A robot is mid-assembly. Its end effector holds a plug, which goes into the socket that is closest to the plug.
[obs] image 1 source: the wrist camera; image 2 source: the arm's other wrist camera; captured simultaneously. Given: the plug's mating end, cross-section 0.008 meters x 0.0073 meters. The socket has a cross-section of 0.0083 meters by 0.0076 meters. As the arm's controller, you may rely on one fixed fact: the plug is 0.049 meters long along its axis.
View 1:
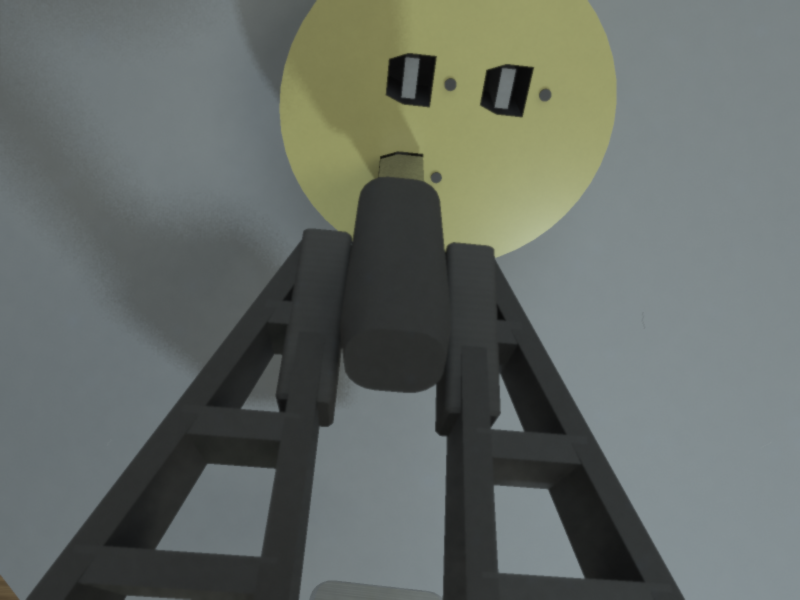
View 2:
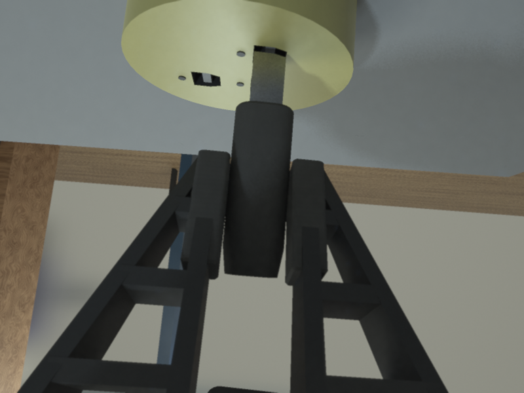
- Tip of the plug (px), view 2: (269, 60)
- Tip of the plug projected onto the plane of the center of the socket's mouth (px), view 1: (399, 172)
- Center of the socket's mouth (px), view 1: (399, 173)
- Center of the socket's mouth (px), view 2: (269, 56)
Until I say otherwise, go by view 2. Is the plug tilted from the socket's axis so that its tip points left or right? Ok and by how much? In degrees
0 degrees
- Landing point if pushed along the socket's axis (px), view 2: (269, 56)
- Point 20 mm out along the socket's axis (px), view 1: (398, 229)
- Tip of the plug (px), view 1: (399, 175)
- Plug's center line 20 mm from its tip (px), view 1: (398, 232)
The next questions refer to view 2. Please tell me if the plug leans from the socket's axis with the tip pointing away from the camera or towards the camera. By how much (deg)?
0 degrees
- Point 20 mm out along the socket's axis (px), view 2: (262, 139)
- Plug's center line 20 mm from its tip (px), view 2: (261, 144)
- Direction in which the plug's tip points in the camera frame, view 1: [0.01, -0.60, 0.80]
